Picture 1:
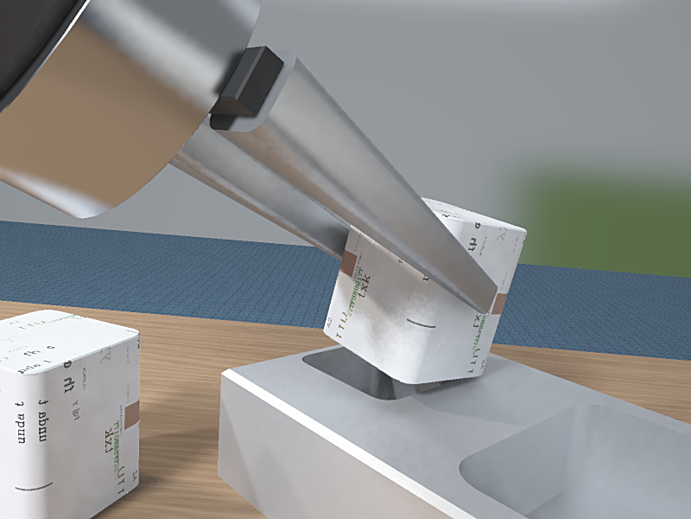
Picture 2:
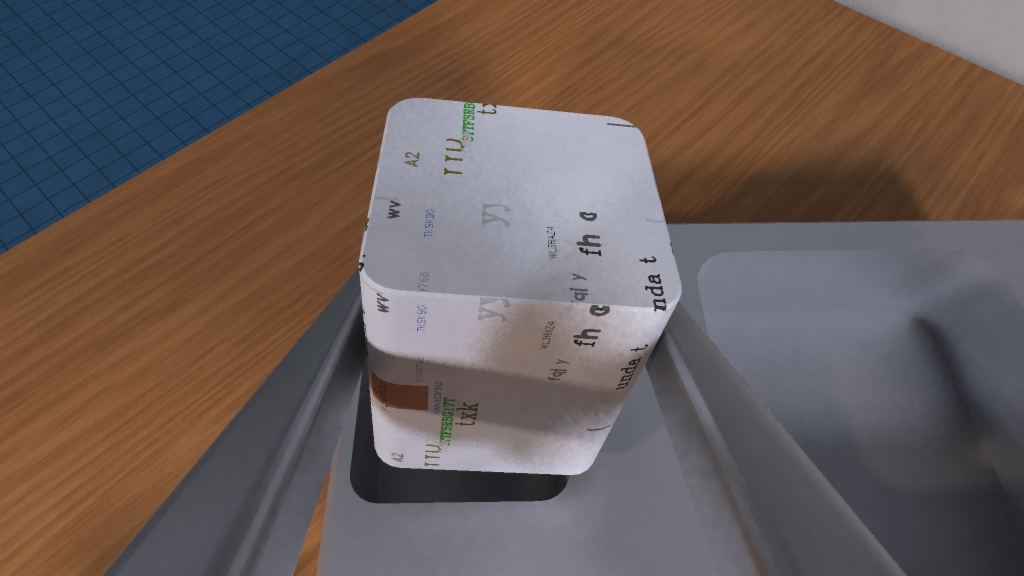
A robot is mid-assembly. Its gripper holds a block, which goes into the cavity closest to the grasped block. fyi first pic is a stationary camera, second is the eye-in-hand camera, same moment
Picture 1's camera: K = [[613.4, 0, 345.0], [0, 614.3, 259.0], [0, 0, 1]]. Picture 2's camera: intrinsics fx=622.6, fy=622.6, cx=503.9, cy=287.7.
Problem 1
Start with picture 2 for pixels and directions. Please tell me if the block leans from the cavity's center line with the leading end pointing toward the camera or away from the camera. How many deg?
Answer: Toward, 7 degrees

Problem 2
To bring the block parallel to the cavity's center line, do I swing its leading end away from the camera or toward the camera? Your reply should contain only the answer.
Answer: Away

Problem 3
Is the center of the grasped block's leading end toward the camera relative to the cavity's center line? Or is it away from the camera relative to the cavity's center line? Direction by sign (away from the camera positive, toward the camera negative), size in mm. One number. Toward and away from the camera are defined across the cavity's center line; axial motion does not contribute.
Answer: +1.7

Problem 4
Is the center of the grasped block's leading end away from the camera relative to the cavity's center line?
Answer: Yes

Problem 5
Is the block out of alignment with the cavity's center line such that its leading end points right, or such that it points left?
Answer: Left

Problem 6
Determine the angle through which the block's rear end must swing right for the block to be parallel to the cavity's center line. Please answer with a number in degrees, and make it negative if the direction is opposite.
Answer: -8

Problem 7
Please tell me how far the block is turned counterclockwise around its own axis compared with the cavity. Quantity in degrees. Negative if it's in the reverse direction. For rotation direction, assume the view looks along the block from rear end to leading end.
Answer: -1

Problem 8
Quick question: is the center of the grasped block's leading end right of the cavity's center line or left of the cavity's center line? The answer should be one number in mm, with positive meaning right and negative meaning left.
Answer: +6.6

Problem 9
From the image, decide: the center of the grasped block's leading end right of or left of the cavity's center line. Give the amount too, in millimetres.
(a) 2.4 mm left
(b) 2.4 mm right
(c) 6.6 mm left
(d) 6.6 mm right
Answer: d
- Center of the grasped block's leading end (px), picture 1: (402, 352)
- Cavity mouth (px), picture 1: (384, 365)
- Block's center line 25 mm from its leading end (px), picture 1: (419, 291)
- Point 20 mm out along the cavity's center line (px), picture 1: (388, 316)
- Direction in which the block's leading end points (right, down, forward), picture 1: [-0.25, 0.95, 0.19]
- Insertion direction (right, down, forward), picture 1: [-0.08, 0.98, 0.19]
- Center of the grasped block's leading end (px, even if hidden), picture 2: (487, 375)
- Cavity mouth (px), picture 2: (461, 396)
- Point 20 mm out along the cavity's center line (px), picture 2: (456, 360)
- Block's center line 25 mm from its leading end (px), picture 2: (499, 309)
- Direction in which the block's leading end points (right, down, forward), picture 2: [-0.12, 0.64, 0.76]
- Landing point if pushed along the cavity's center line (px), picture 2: (488, 387)
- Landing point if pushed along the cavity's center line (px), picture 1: (400, 370)
